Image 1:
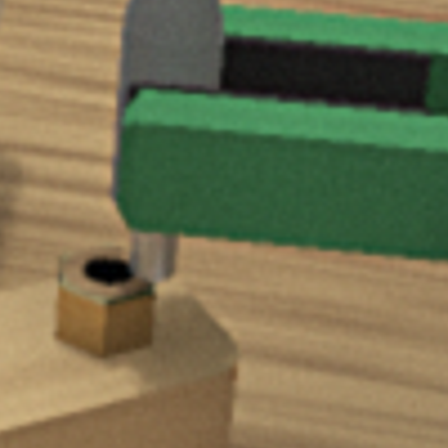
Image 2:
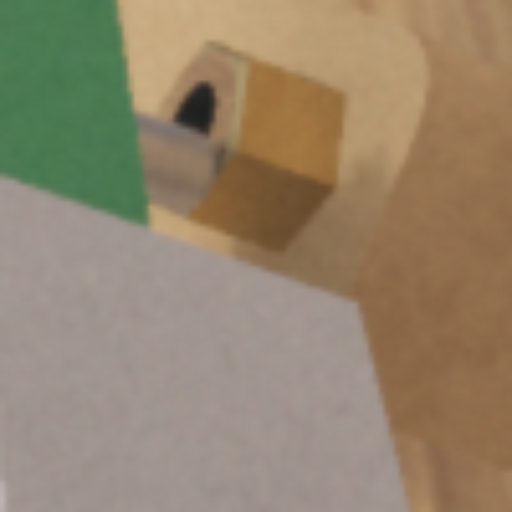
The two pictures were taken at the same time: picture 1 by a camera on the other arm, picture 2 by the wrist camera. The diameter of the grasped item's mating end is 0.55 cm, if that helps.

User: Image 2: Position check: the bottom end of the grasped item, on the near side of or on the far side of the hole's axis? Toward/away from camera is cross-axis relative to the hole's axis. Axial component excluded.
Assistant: near side
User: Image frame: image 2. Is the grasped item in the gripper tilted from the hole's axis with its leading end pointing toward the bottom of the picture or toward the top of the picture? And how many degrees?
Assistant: 0.0 degrees
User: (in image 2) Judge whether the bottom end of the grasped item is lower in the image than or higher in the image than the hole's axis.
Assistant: lower
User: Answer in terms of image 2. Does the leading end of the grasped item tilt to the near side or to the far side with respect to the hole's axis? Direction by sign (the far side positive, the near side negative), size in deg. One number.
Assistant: 0.0
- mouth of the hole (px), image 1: (108, 271)
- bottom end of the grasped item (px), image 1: (152, 274)
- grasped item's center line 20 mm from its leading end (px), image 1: (164, 129)
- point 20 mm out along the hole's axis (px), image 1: (118, 126)
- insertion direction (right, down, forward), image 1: [0.00, 0.83, 0.56]
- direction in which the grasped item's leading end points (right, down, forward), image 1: [0.00, 0.83, 0.56]
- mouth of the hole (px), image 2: (192, 125)
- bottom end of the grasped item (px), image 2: (200, 178)
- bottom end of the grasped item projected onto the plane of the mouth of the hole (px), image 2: (202, 178)
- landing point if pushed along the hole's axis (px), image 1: (152, 275)
